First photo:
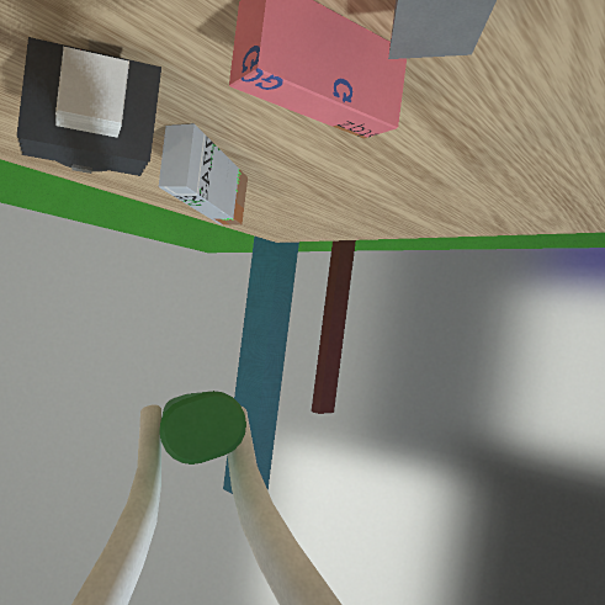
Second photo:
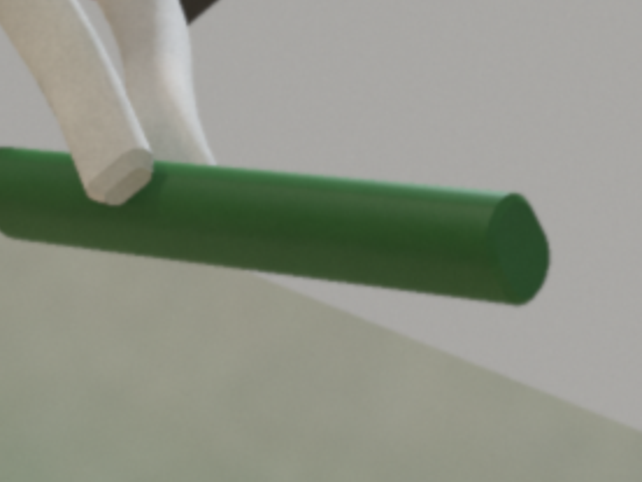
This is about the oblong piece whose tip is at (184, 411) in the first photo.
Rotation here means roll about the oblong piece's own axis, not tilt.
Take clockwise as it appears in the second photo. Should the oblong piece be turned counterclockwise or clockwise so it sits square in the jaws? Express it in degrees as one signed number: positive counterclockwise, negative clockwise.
17.9
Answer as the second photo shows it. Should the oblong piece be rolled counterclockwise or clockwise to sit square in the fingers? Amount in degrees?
counterclockwise, 17.9 degrees
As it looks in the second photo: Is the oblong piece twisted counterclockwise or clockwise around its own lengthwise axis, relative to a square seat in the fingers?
clockwise
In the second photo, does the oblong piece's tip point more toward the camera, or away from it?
toward
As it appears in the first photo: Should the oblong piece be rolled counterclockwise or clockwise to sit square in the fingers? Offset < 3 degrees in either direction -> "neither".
clockwise
